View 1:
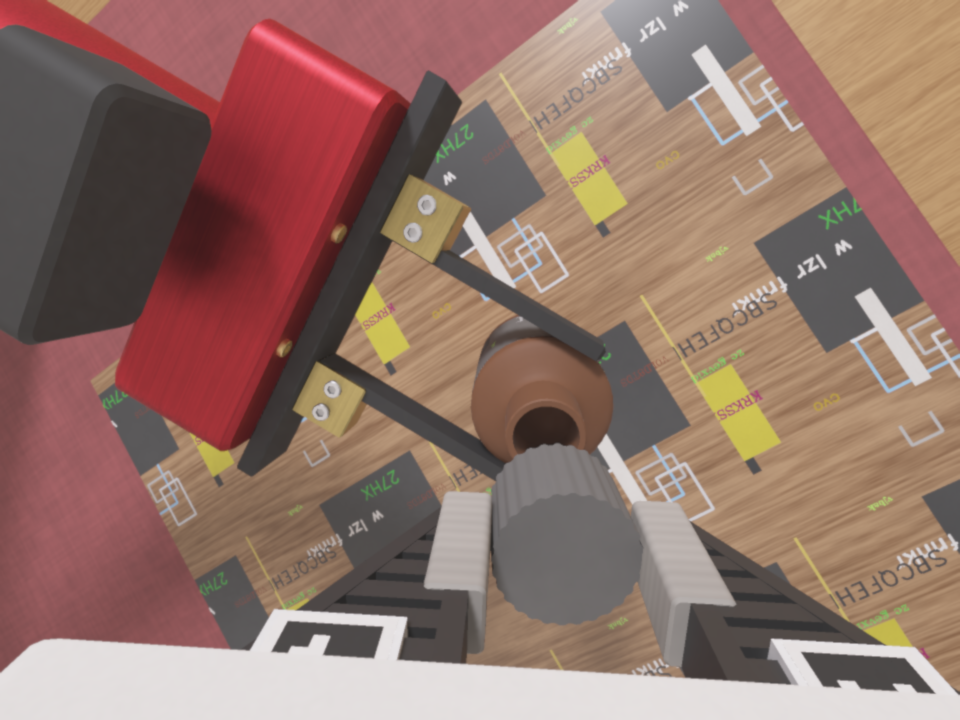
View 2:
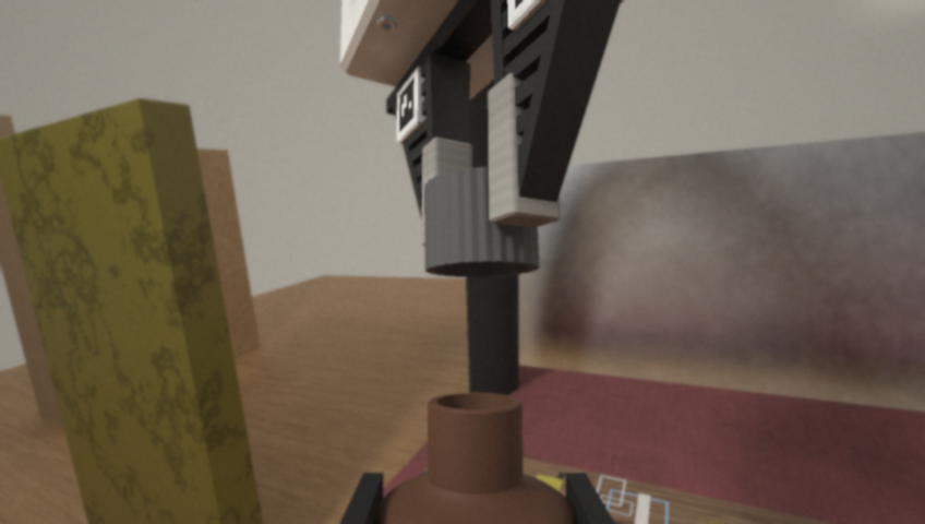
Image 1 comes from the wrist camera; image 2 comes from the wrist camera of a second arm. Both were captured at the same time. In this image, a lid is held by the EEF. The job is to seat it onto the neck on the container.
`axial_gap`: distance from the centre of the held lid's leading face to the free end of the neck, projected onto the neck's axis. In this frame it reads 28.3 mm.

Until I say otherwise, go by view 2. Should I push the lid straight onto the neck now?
Not yet. Swing the lid's tail end 3 degrees nearer to the camera, pivoting on its leading end. Move the lid 1.7 mm to the left and 0.8 mm nearer to the camera. Then slide it straight on.
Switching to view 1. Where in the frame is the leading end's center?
(553, 502)
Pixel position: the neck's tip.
(546, 437)
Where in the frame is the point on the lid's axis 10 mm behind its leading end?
(559, 530)
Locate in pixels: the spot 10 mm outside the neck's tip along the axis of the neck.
(548, 455)
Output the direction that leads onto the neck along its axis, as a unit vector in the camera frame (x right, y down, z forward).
[0.05, -0.26, 0.96]
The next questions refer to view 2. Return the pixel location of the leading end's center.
(482, 270)
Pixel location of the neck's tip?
(474, 400)
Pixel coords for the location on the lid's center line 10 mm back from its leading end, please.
(480, 226)
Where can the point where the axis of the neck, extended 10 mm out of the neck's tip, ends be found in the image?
(474, 353)
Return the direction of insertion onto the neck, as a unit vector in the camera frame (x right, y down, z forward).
[0.00, 0.99, -0.11]
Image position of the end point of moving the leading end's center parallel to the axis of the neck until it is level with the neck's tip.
(482, 400)
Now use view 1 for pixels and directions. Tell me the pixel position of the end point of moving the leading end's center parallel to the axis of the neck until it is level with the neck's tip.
(545, 444)
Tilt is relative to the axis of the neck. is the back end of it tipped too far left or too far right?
right
